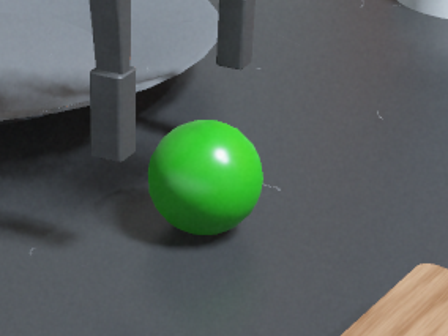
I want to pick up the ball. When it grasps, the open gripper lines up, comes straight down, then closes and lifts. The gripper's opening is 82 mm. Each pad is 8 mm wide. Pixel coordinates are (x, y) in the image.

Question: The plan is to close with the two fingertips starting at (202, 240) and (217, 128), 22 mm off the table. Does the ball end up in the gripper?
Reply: Yes.
